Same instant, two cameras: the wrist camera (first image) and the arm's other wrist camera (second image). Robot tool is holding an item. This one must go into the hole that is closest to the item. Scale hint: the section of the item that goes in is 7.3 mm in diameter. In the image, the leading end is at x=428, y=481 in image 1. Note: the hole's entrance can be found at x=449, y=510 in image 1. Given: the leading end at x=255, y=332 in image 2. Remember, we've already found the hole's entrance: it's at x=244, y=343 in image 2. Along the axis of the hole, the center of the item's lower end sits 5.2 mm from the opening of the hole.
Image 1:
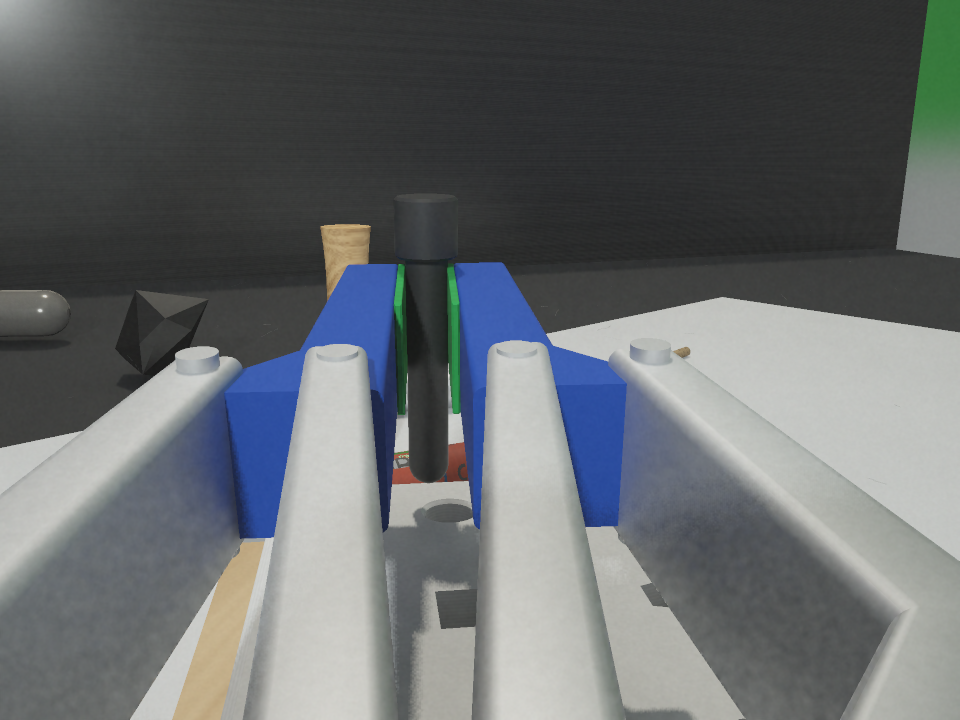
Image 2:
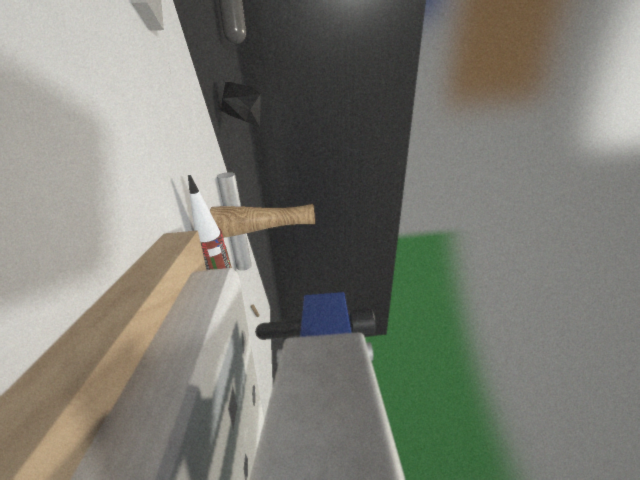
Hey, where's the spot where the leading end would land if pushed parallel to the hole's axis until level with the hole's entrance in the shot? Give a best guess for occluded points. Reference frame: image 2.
x=243, y=333
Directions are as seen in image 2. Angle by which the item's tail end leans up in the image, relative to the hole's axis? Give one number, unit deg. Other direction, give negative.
-1.1
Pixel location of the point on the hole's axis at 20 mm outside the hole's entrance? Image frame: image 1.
x=449, y=407
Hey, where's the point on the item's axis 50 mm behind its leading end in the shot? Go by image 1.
x=426, y=210
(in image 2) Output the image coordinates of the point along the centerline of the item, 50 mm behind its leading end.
x=367, y=321
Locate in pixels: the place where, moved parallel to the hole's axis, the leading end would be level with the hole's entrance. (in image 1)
x=429, y=506
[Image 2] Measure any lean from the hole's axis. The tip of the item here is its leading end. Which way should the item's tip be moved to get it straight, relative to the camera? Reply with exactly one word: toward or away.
toward
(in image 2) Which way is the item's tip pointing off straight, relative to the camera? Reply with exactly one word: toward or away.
away
